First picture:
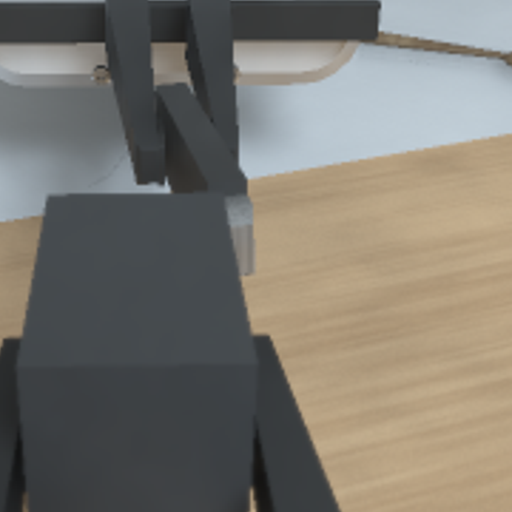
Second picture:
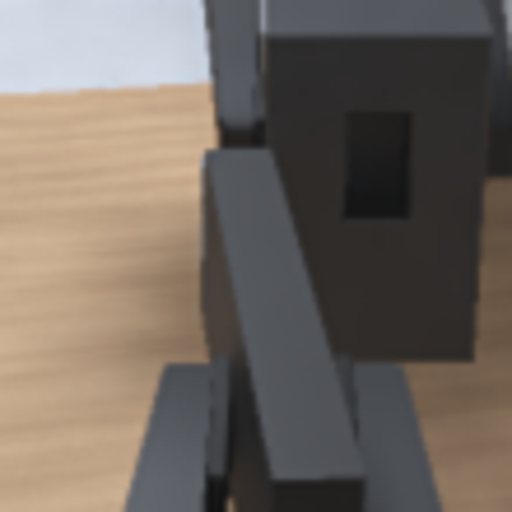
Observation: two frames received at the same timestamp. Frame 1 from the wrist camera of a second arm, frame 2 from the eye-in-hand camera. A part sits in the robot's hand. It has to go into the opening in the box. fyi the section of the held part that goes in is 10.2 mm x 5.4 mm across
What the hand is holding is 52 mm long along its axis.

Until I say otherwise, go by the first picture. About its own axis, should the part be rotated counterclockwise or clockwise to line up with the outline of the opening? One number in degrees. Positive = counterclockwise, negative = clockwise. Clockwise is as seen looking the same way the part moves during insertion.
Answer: +3
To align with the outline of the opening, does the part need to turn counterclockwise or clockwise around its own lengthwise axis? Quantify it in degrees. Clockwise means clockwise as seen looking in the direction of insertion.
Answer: 3° counterclockwise
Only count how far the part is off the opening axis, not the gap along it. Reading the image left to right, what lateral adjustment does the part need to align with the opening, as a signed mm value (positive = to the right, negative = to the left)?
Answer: -14 mm
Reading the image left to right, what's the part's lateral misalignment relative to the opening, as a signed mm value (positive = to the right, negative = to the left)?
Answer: +14 mm
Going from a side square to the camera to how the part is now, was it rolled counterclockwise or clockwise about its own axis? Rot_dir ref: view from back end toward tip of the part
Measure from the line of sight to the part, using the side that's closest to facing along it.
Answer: counterclockwise
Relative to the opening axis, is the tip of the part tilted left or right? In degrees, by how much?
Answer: 8° right
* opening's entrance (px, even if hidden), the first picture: (135, 286)
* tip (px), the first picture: (239, 251)
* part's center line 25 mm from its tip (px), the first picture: (201, 179)
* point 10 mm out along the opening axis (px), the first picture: (134, 249)
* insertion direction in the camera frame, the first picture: [0.02, 0.47, -0.88]
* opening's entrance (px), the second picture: (377, 169)
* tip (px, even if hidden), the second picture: (227, 195)
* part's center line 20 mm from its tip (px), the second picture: (252, 310)
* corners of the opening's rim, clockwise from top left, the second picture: (347, 116), (410, 116), (406, 220), (345, 220)
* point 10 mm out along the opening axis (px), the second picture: (383, 216)
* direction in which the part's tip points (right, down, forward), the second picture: [-0.13, -0.43, 0.89]
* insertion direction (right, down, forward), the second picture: [0.00, -0.41, 0.91]
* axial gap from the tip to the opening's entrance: 8 mm
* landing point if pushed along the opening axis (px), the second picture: (229, 160)
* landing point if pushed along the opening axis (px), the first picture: (245, 279)
